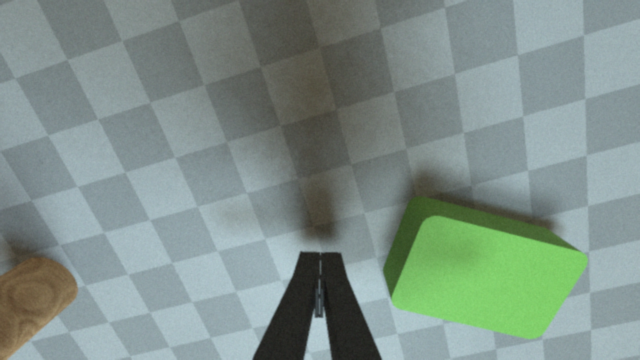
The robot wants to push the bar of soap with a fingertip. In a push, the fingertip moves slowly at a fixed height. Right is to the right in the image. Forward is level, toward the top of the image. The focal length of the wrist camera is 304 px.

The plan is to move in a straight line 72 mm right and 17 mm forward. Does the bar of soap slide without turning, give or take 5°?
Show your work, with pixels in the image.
The push goes from (320, 265) to (456, 239).
In the image, it goes mostly right.
The center of mass is at (475, 267). Projected to the push's height, it's at (479, 272).
The push's line passes above the center of mass.
Pushing right, above the center of mass, turns it clockwise.
Answer: No

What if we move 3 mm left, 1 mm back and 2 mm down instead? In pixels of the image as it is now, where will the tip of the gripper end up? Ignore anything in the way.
(315, 264)

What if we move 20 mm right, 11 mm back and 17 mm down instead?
(352, 264)

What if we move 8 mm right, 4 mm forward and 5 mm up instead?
(335, 264)

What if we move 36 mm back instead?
(320, 317)
